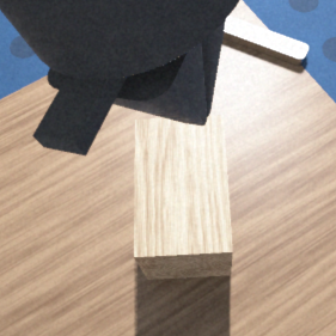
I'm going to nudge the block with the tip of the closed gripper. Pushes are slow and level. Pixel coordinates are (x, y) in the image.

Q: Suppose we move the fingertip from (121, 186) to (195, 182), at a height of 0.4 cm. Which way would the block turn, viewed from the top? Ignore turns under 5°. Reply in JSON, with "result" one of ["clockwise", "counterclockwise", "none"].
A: {"result": "clockwise"}

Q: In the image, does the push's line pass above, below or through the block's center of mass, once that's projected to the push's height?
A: Above it

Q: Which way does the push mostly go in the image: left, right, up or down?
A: right
